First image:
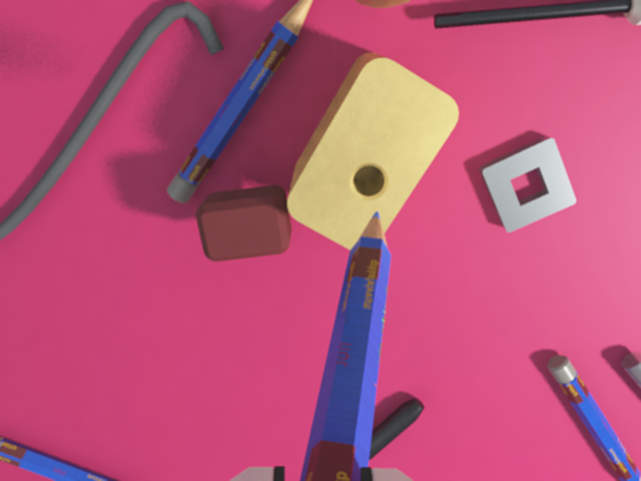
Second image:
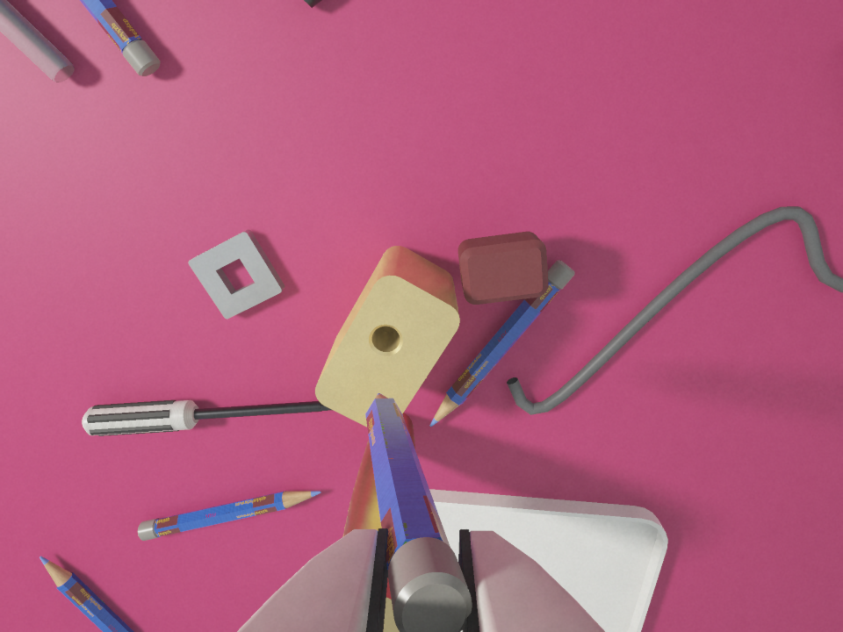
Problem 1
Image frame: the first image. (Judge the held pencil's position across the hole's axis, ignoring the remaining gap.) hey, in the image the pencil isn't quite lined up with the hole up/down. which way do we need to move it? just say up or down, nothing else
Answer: down

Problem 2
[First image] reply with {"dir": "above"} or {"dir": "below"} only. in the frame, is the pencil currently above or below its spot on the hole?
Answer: {"dir": "above"}

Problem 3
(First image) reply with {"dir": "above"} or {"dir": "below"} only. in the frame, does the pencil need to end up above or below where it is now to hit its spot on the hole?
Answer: {"dir": "below"}

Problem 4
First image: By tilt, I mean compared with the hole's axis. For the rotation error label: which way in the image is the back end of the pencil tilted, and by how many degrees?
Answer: Left, 9°

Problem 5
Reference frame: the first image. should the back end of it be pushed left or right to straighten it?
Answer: right

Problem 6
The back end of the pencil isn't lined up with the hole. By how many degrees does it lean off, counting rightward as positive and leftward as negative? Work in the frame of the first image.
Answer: -9°

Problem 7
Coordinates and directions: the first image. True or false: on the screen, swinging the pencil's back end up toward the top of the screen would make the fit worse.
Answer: False

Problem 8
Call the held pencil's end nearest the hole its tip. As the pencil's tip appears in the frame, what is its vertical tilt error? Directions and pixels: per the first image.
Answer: Tip tilted up

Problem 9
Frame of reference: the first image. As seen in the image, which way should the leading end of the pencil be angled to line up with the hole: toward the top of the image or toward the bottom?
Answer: bottom

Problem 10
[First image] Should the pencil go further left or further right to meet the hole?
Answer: right

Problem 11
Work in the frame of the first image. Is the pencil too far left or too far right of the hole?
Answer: left
